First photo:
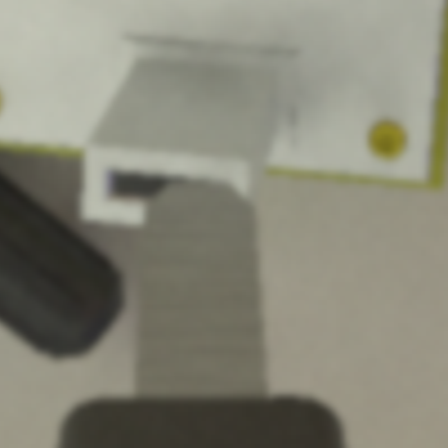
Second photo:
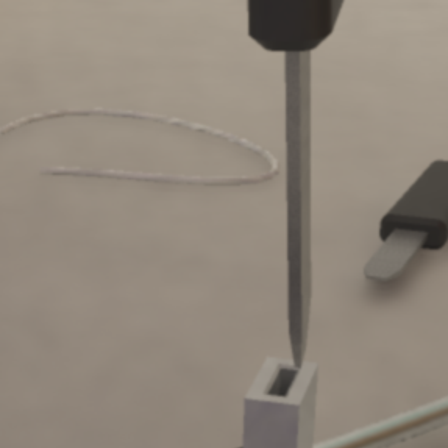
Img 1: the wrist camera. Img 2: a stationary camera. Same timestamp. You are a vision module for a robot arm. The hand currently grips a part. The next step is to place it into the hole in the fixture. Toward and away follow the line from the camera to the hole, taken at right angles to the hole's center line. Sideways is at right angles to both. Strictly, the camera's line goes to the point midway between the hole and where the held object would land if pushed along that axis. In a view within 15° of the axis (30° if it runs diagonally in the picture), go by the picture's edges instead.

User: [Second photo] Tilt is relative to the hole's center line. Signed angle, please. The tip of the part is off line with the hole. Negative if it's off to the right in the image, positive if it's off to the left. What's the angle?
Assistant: -3°
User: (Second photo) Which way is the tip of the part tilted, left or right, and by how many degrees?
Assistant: Right, 3 degrees
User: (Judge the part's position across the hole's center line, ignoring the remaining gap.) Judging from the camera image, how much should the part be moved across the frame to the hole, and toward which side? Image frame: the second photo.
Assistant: 2.6 mm toward the left
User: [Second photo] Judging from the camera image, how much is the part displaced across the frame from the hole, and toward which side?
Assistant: 2.6 mm toward the right
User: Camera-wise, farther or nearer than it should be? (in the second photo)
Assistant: Nearer
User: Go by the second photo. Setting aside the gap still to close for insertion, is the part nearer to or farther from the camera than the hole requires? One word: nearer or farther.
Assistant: nearer
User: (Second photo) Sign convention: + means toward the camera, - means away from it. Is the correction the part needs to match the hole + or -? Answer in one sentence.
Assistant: The correction is -.
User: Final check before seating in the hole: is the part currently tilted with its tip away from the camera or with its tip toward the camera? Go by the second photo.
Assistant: It is tilted with its tip 8° away from the camera.
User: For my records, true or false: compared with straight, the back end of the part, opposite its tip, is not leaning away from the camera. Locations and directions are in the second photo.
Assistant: True
